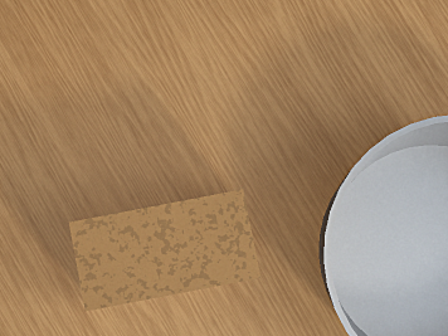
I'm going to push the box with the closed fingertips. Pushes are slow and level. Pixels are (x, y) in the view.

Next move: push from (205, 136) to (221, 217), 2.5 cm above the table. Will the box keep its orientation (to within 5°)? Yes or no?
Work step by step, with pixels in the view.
In the view, it goes mostly down.
The center of mass is at (162, 247).
The push's line passes right of the center of mass.
Pushing down, right of the center of mass, turns it clockwise.
Answer: No
